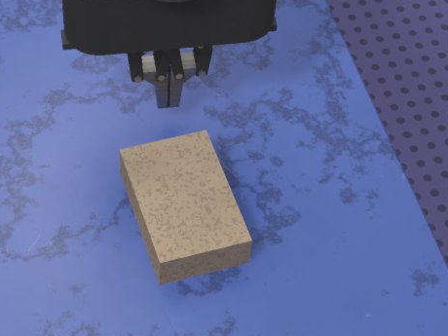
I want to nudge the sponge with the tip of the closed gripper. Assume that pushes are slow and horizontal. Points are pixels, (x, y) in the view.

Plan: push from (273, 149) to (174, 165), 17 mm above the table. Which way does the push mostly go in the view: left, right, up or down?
left

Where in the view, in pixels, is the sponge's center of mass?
(183, 205)

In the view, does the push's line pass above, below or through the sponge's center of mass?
Above it

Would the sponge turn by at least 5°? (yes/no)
yes
